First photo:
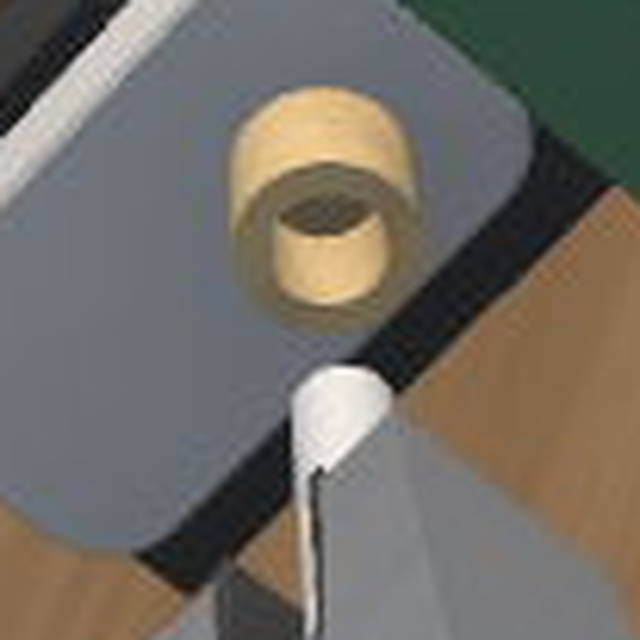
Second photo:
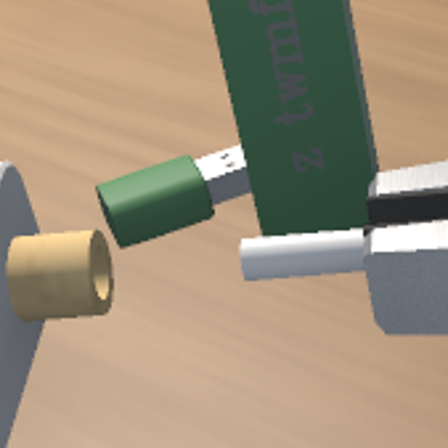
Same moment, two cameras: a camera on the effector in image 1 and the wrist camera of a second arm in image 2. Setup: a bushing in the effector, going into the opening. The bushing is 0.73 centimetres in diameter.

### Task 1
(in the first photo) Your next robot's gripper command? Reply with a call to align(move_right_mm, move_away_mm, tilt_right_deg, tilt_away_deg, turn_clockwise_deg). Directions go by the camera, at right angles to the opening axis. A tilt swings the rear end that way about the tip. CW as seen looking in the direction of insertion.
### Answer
align(0.1, 0.0, 0, 0, 0)
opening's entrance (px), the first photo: (328, 249)
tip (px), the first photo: (343, 412)
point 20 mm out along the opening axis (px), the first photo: (340, 375)
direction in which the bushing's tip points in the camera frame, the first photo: [0.00, -0.41, 0.91]
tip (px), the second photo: (244, 260)
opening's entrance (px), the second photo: (101, 272)
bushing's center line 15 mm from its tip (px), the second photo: (330, 252)
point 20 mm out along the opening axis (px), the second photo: (215, 262)
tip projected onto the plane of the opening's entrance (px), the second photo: (101, 272)
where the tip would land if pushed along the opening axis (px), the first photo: (327, 250)
